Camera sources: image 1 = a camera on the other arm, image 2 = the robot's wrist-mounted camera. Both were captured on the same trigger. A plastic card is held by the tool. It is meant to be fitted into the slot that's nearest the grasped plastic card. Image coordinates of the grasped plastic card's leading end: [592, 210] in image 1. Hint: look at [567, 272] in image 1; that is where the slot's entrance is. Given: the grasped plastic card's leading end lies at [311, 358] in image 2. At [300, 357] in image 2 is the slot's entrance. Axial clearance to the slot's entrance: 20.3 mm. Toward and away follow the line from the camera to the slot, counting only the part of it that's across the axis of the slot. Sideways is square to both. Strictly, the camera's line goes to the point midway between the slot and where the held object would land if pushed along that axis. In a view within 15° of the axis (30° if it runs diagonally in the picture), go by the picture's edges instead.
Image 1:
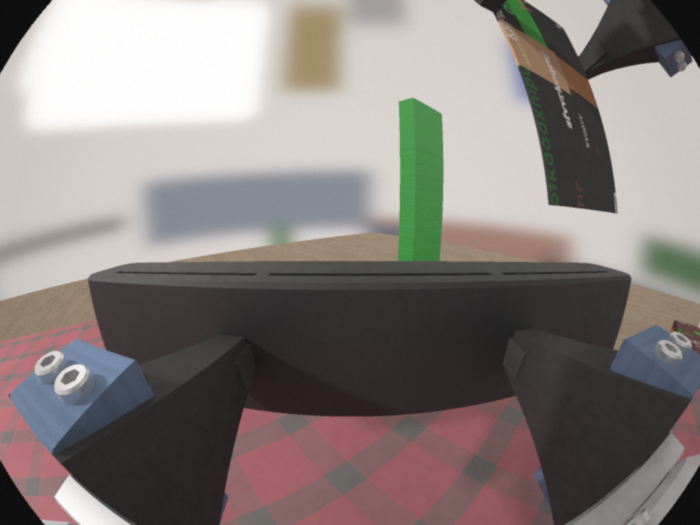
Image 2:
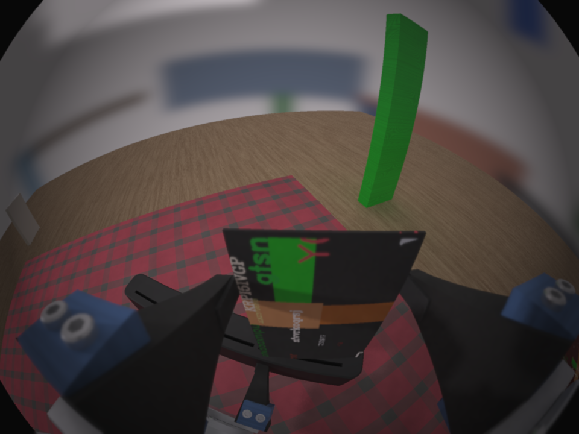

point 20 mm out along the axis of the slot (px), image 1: [572, 208]
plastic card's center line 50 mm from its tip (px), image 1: [558, 67]
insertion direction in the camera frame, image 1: [0.00, 0.98, 0.20]
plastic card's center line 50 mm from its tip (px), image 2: [319, 312]
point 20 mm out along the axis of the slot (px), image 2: [303, 349]
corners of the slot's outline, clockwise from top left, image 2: [259, 345], [342, 363], [342, 367], [258, 348]
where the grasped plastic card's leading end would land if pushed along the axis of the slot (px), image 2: [307, 365]
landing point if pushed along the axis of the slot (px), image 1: [586, 275]

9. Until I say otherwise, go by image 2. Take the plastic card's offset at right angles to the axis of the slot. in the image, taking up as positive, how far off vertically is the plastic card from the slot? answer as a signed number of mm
-5.7 mm

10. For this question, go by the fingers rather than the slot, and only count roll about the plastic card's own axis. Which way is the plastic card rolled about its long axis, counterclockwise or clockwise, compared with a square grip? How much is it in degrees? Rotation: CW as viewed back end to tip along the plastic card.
clockwise, 3°

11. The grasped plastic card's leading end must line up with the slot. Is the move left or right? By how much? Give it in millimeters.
left, 4.5 mm

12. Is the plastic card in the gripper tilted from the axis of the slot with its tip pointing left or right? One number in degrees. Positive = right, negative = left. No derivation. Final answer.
3

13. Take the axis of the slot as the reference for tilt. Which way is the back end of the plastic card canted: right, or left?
It's canted left.

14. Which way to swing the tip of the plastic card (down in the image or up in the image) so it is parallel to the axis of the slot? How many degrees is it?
up, 5°

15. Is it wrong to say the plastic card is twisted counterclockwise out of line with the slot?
No
